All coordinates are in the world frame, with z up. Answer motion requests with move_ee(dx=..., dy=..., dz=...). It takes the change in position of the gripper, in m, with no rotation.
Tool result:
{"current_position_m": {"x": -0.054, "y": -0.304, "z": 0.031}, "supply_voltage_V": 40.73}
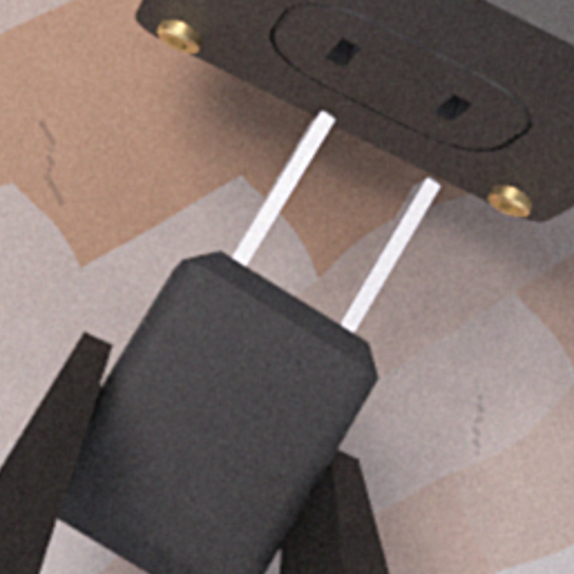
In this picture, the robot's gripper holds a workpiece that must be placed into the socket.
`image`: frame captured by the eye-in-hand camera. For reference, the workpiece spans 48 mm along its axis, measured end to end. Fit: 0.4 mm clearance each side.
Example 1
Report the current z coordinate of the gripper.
0.031
